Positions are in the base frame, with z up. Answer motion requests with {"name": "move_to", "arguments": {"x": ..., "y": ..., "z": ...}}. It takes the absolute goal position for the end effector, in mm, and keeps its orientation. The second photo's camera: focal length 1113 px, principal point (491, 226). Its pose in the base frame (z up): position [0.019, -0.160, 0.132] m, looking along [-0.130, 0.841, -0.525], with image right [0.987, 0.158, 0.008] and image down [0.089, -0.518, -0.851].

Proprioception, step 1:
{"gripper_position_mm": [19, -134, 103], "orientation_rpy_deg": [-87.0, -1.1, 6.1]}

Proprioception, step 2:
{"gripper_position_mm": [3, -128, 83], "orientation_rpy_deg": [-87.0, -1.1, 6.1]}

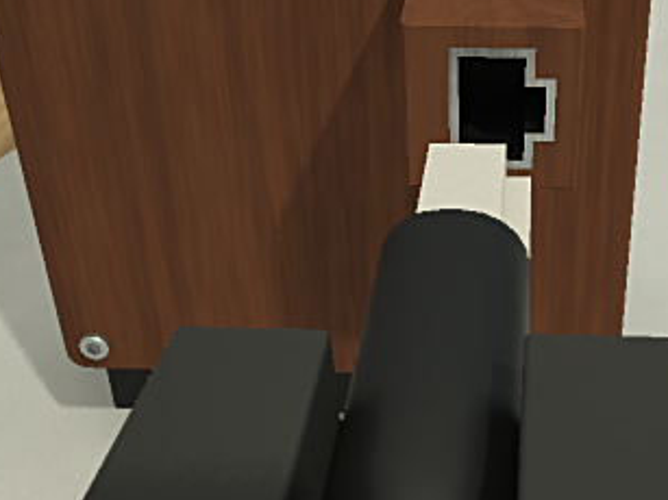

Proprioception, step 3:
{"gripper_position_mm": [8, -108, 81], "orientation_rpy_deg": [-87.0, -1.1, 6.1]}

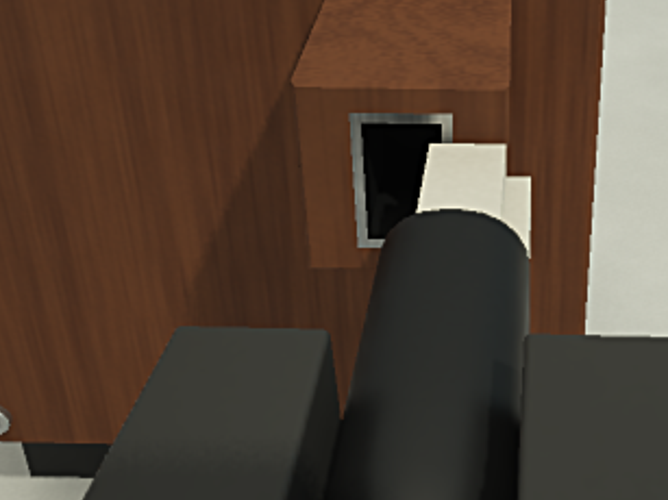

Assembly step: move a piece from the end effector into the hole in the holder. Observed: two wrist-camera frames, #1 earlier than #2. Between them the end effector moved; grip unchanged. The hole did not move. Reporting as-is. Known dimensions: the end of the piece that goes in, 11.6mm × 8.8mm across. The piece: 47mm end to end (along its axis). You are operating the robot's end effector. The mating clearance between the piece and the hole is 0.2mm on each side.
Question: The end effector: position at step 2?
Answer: [3, -128, 83]
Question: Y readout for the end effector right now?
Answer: -108 mm
